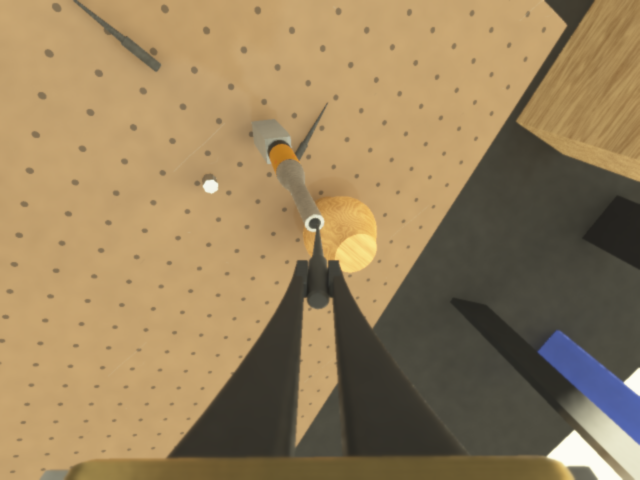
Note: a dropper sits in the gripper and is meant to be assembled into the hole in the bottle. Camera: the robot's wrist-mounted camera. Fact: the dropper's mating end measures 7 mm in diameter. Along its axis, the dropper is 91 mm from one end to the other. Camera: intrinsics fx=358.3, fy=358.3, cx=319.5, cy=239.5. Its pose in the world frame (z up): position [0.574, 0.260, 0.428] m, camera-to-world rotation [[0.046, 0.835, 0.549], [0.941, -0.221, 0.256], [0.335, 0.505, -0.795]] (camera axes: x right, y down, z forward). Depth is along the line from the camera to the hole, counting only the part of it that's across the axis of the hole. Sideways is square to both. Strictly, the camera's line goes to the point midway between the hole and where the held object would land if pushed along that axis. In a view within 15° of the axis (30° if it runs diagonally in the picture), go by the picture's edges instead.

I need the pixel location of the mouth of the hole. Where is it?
(314, 223)
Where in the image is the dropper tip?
(317, 224)
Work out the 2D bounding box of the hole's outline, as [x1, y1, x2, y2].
[308, 217, 321, 229]
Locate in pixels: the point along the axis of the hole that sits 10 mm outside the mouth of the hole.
(318, 230)
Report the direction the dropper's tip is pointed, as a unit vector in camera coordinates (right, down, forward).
[-0.01, -0.39, 0.92]
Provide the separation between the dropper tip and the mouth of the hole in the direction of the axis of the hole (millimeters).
6.3
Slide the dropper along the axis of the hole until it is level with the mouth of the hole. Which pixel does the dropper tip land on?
(315, 220)
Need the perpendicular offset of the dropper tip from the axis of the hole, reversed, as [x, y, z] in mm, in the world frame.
[2.5, -0.7, -0.1]
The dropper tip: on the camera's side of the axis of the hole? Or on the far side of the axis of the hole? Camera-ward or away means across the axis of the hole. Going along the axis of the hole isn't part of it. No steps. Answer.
camera's side
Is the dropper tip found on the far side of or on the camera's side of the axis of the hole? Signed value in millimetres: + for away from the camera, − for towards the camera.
-2.1
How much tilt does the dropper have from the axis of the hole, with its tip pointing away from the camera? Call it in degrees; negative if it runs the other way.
14
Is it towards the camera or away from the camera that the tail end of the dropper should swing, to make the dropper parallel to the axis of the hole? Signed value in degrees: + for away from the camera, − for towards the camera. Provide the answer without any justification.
14
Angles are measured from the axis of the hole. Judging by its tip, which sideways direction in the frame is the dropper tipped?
Right
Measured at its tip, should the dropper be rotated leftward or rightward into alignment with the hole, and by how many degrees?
Leftward, 9°
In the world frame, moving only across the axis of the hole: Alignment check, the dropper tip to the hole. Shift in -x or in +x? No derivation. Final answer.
+x
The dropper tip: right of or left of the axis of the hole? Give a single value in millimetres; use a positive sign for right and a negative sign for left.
1.5
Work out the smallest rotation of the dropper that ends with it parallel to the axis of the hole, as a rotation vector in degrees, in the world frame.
[-13, 10, 1]
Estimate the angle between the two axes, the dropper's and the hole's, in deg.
17
